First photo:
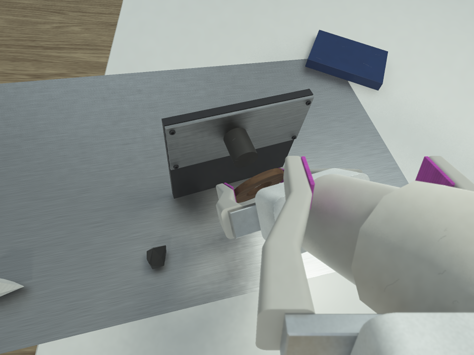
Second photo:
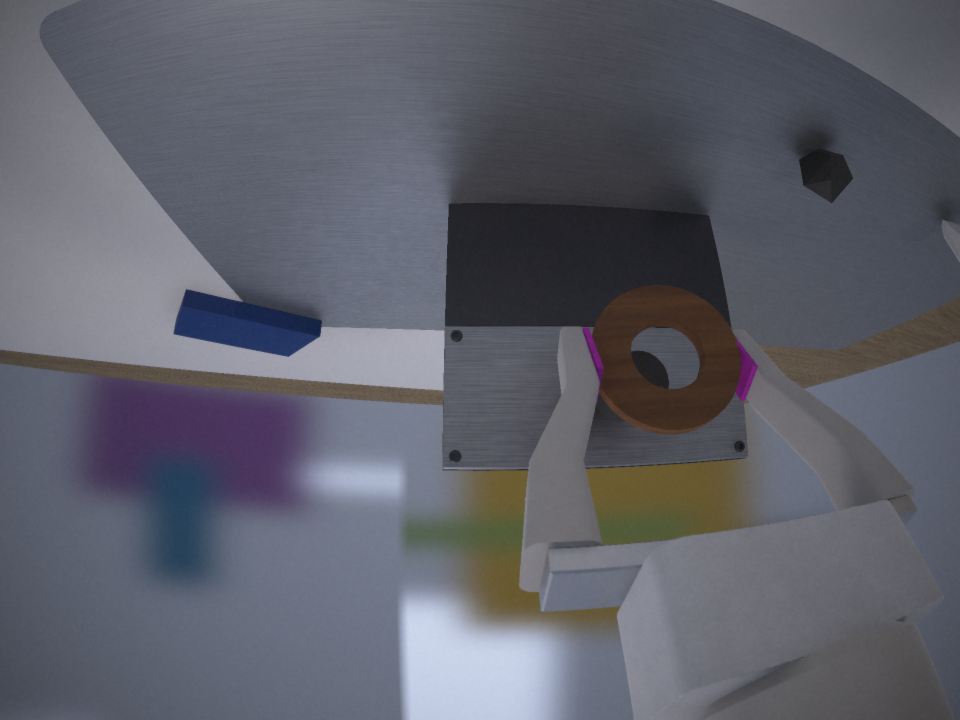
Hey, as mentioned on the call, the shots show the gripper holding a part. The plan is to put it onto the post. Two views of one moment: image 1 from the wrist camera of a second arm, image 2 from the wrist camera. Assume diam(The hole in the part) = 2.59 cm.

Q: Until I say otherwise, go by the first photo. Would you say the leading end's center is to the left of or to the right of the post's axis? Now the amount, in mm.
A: left, 0.6 mm
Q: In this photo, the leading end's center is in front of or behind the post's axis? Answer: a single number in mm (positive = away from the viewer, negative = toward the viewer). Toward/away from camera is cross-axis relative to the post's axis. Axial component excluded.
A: 1.4
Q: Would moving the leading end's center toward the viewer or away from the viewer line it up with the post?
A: toward
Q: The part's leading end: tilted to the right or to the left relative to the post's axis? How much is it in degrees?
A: left, 3 deg
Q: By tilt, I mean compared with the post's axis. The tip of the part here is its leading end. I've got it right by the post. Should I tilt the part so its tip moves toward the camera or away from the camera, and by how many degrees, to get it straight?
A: Tip away from the camera, 11°
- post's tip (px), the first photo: (246, 160)
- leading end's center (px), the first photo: (256, 183)
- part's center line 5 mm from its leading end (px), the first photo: (258, 188)
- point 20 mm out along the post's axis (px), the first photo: (254, 177)
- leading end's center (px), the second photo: (664, 359)
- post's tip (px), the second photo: (640, 380)
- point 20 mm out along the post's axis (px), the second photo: (658, 368)
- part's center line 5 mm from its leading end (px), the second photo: (667, 353)
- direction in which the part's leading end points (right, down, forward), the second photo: [0.11, 0.41, 0.91]
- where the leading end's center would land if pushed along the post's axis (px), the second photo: (640, 376)
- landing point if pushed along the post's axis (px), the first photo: (245, 160)
